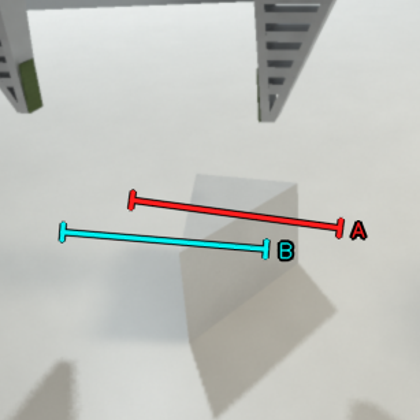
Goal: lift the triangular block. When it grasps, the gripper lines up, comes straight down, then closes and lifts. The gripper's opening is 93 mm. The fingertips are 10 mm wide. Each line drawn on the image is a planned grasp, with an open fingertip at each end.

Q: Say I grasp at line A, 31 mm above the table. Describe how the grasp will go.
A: It's held firmly, and lifts cleanly.
